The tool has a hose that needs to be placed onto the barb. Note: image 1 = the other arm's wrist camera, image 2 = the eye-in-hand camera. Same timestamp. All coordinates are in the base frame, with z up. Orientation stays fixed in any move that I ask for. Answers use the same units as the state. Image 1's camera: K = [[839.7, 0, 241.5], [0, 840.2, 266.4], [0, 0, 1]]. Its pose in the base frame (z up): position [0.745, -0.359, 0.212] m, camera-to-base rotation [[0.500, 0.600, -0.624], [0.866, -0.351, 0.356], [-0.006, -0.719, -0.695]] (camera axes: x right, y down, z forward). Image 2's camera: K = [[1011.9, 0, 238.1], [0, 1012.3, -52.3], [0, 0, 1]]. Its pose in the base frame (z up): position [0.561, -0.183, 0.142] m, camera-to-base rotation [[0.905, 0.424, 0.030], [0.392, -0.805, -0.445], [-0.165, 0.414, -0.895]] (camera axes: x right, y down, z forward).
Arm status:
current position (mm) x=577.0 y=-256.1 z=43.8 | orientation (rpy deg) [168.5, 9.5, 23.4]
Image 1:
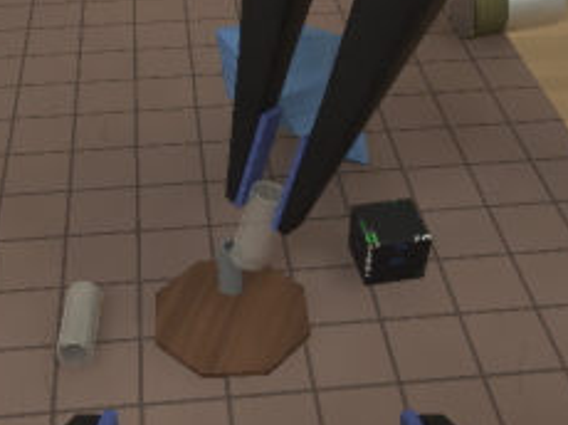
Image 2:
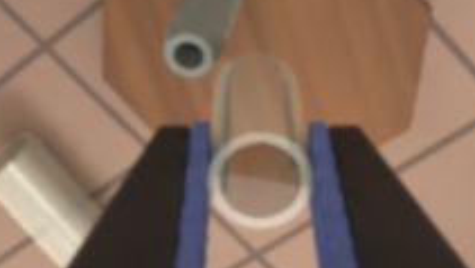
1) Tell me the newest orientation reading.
[168.5, 9.5, 23.4]
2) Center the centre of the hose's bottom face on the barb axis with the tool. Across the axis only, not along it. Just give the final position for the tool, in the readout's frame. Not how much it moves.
x=566.6 y=-256.8 z=43.8
